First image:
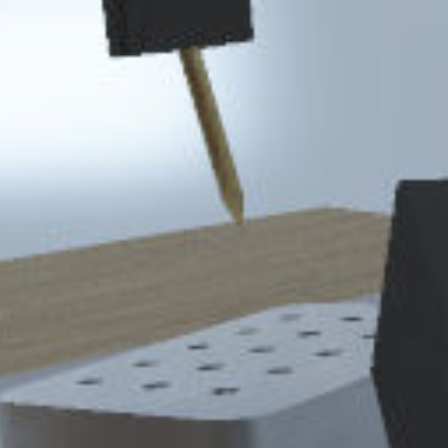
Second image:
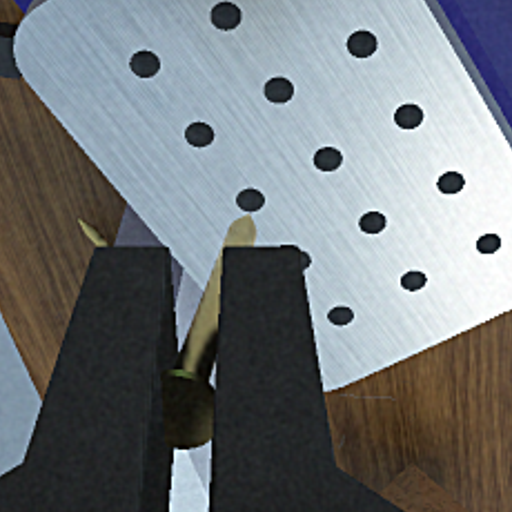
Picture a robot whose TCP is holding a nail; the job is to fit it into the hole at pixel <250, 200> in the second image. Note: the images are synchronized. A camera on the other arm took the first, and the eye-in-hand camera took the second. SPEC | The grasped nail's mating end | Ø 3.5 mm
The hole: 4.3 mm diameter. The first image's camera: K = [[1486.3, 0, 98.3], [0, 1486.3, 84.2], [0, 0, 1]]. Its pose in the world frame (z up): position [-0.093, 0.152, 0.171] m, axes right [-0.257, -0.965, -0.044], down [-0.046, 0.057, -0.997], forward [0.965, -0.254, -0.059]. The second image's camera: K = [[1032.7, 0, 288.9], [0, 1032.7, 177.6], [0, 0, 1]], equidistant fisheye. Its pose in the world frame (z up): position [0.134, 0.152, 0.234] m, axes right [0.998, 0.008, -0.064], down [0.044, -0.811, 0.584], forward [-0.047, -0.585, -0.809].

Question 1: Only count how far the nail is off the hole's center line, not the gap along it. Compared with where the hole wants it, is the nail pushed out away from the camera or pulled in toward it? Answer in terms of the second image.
Pulled in
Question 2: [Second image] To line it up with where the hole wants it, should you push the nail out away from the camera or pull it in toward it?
Push out
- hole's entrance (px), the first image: (329, 352)
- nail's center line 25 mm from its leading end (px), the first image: (197, 78)
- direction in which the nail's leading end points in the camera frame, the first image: [0.29, 0.94, 0.17]
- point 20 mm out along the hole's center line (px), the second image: (248, 285)
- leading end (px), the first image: (242, 230)
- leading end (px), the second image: (248, 215)
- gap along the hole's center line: 21 mm
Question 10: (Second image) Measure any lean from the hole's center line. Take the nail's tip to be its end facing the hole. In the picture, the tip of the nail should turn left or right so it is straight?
left
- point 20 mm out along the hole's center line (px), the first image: (314, 226)
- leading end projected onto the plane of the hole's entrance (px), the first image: (257, 364)
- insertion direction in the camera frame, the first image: [0.11, 0.99, -0.01]
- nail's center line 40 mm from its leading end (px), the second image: (188, 383)
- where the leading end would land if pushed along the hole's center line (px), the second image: (251, 130)
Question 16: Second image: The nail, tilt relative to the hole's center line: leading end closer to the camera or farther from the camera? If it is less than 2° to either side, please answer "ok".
farther
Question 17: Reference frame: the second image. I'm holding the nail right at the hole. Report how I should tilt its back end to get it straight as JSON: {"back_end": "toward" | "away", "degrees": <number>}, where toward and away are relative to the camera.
{"back_end": "away", "degrees": 12.5}
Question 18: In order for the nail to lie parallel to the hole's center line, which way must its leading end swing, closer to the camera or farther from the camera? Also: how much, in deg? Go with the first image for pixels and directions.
closer, 11.0°
